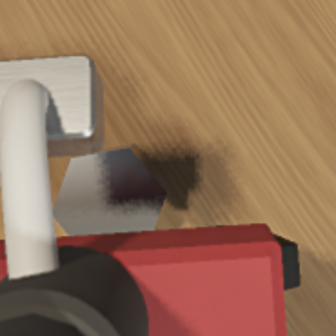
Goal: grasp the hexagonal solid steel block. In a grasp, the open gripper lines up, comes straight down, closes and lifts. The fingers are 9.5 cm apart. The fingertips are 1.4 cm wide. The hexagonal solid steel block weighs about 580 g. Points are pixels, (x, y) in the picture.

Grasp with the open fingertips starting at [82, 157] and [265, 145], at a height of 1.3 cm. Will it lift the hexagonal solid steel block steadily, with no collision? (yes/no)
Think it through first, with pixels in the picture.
Way in: a finger hits the hexagonal solid steel block at [74, 157].
Answer: no
